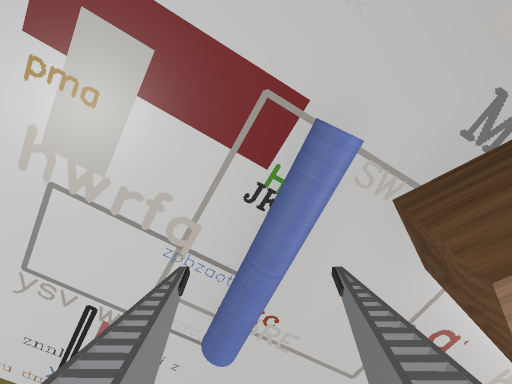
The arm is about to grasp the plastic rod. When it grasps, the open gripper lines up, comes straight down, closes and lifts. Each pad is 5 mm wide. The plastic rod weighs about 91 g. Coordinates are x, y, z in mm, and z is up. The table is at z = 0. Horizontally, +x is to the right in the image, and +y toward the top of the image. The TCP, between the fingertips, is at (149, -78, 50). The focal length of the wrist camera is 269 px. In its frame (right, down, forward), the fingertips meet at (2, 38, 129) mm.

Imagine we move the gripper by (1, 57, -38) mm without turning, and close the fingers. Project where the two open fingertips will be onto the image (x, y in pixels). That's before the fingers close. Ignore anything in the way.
(199, 137) and (326, 137)

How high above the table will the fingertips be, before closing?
12 mm

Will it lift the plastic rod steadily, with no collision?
No.

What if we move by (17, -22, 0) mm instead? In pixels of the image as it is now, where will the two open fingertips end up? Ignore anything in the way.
(225, 307) and (359, 307)

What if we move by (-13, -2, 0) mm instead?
(163, 273) and (303, 273)

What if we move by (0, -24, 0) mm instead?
(193, 309) and (326, 309)
